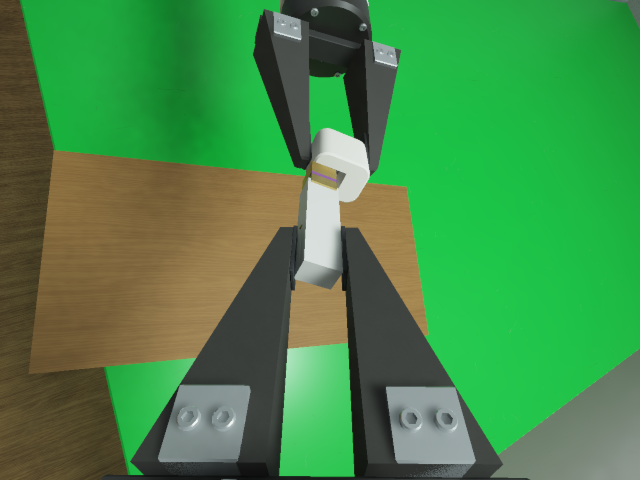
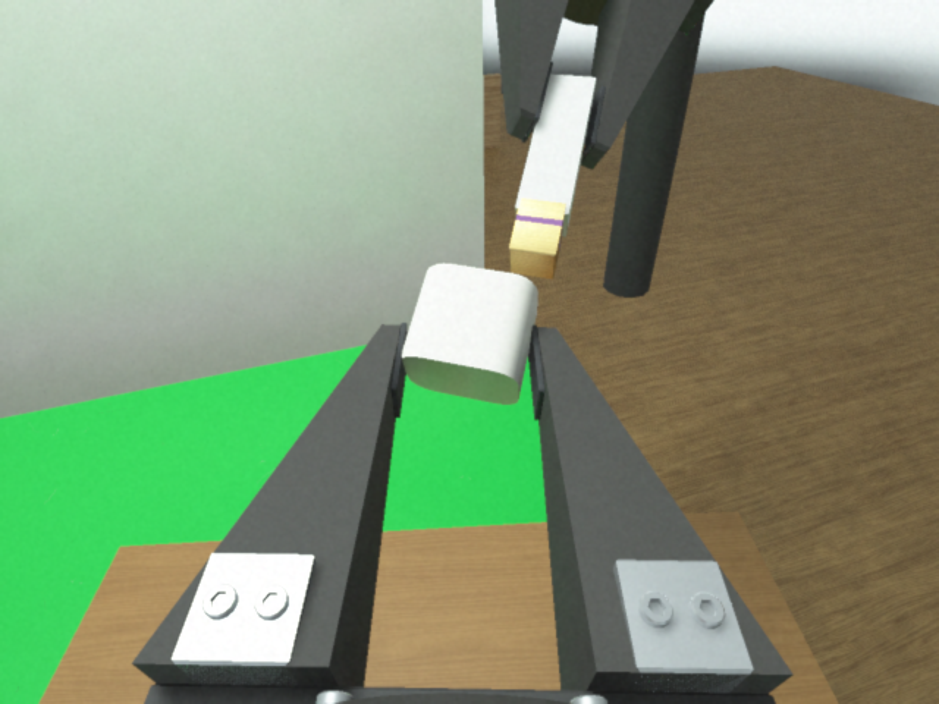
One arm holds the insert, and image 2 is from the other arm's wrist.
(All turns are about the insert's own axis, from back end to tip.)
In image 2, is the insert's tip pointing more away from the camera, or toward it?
Toward

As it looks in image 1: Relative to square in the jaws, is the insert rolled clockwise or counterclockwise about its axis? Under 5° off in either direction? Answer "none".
Clockwise
